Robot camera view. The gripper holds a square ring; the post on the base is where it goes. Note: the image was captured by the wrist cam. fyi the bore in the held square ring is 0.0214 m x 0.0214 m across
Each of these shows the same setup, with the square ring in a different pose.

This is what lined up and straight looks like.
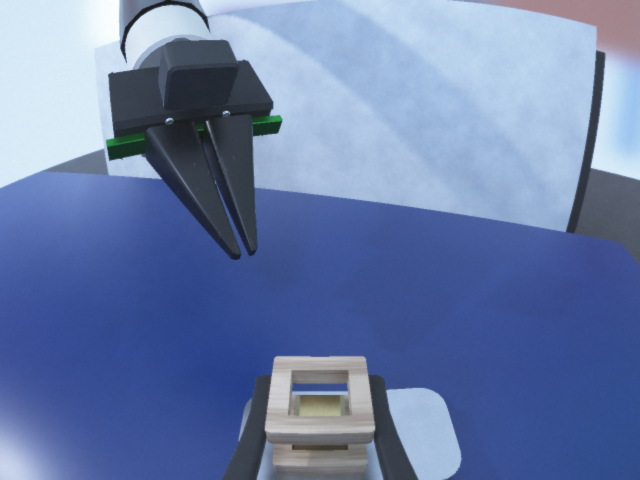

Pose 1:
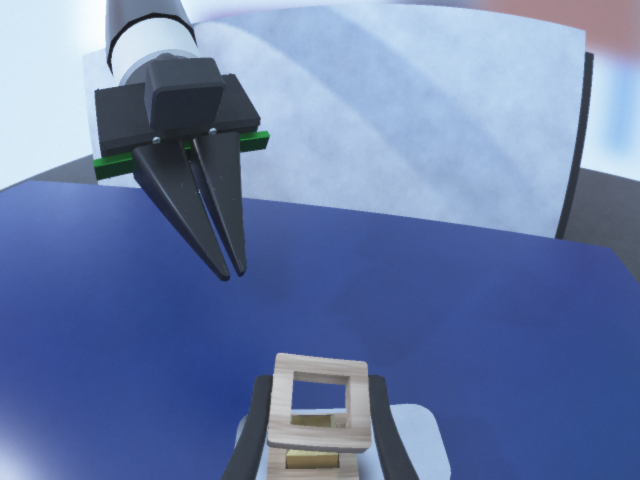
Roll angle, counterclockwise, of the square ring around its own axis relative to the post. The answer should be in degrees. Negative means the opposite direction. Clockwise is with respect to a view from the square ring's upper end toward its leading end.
-1.8
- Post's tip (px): (311, 431)
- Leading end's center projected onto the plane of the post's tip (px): (318, 421)
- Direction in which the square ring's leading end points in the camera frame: [-0.17, 0.74, 0.65]

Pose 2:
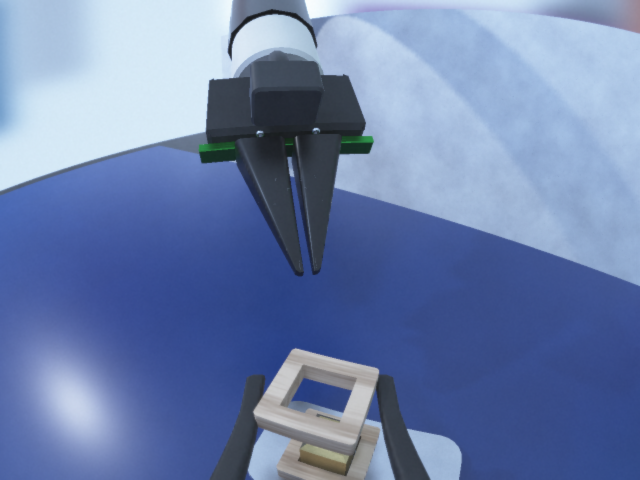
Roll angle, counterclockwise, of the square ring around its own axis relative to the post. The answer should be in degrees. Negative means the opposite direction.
1.1
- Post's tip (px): (331, 435)
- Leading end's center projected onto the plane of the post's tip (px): (320, 430)
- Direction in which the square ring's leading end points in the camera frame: [0.00, 0.89, 0.45]

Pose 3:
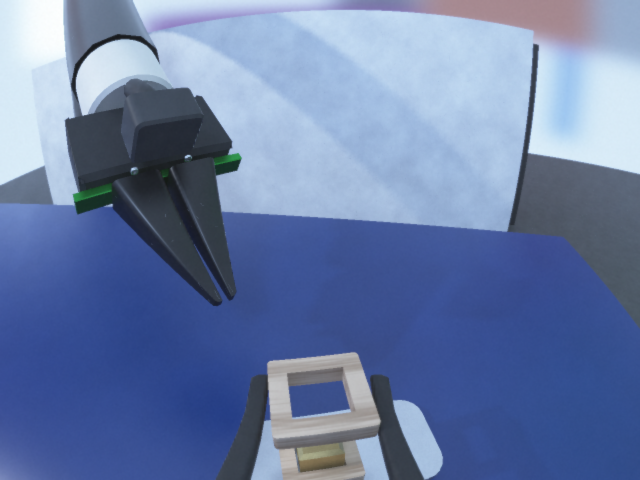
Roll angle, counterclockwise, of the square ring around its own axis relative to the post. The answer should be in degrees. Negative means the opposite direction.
-1.8
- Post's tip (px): (318, 436)
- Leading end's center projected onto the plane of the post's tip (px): (319, 442)
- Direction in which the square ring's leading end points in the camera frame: [0.00, 0.89, 0.45]
